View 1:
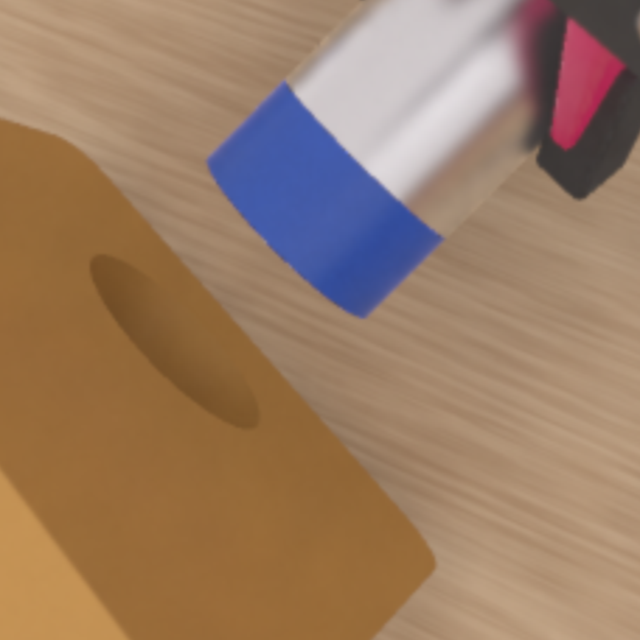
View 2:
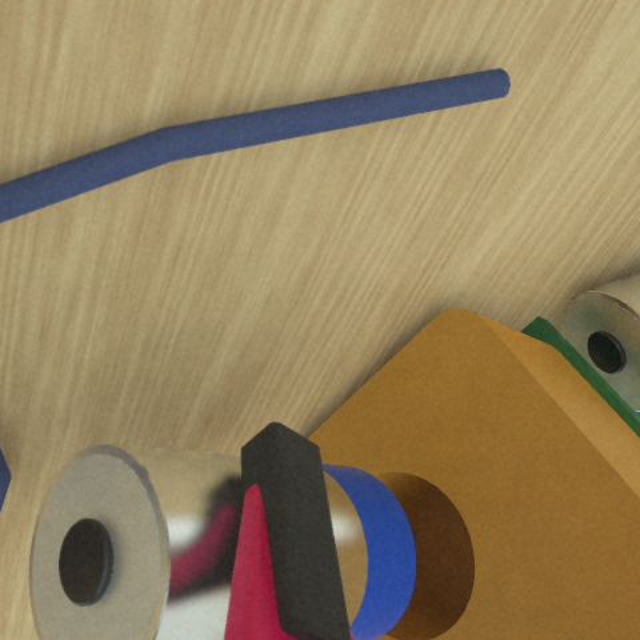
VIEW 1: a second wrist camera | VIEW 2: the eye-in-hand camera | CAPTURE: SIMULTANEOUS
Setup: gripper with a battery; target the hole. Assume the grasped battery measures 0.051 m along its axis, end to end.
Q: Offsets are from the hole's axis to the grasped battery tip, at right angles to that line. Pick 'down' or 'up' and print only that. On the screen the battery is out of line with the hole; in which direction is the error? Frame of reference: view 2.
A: up

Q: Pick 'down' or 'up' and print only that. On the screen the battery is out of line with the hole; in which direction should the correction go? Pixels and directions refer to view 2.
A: down

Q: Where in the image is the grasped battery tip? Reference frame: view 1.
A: [285, 238]

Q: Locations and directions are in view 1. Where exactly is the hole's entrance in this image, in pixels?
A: [176, 339]

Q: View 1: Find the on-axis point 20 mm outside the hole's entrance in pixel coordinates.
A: [296, 218]

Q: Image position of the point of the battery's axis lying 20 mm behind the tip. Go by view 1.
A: [406, 115]

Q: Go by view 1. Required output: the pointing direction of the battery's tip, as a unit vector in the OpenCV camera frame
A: [-0.70, 0.72, 0.06]

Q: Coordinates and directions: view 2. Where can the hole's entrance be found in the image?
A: [400, 553]

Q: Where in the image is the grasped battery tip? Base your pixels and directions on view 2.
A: [343, 550]

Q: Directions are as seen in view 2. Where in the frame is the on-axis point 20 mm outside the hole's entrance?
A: [333, 556]

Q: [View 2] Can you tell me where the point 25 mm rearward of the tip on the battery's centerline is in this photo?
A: [238, 555]

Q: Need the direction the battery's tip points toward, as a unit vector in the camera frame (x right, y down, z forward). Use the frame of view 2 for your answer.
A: [0.70, 0.26, 0.67]

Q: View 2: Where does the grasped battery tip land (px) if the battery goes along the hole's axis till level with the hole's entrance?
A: [400, 548]

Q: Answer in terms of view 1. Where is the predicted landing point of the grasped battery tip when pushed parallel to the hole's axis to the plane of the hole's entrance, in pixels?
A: [181, 343]
